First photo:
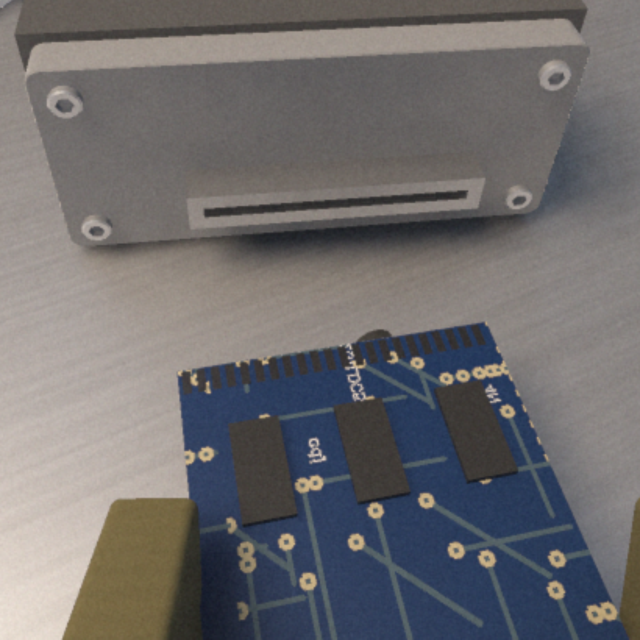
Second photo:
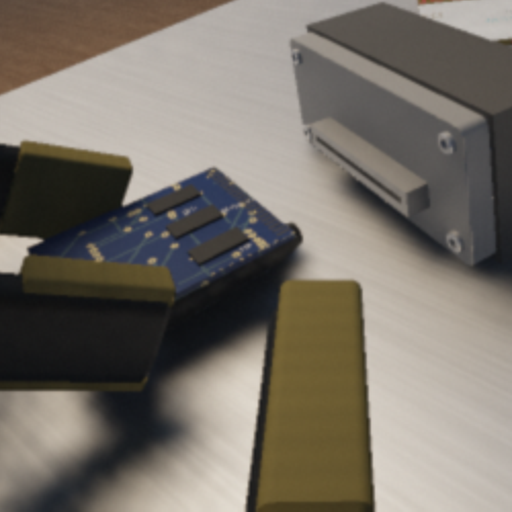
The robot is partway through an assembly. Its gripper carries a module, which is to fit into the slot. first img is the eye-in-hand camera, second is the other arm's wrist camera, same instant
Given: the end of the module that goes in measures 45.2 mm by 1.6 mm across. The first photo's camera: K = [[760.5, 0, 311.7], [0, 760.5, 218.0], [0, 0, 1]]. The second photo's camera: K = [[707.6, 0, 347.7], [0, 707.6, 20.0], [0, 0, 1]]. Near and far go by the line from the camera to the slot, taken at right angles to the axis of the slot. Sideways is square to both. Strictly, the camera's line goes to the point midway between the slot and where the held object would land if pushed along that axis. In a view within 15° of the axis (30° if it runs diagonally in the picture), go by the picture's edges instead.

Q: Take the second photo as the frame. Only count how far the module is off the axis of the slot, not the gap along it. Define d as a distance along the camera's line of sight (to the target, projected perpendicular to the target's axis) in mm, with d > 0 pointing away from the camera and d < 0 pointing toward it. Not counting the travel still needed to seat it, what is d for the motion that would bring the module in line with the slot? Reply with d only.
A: -4
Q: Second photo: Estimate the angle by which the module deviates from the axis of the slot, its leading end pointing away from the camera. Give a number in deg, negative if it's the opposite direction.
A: +3.6
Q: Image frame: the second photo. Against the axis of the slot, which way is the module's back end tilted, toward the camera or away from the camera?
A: toward
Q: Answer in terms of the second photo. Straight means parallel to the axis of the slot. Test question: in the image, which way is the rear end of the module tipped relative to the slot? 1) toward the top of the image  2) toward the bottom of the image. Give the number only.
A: 2
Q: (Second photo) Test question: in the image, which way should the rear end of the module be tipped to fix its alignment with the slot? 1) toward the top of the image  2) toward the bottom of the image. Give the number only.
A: 1
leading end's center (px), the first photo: (336, 348)
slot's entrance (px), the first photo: (338, 203)
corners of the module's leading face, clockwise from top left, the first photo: (179, 370), (483, 321), (481, 327), (180, 376)
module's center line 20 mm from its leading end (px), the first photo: (371, 478)
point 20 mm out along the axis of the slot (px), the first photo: (357, 294)
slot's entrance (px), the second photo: (354, 166)
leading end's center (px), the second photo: (251, 198)
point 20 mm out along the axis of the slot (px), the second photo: (291, 193)
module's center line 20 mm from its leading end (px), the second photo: (182, 230)
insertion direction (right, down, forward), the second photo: [0.85, -0.26, 0.46]
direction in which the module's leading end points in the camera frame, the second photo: [0.81, -0.28, 0.52]
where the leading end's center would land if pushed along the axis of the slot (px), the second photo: (345, 159)
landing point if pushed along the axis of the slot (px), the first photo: (310, 204)
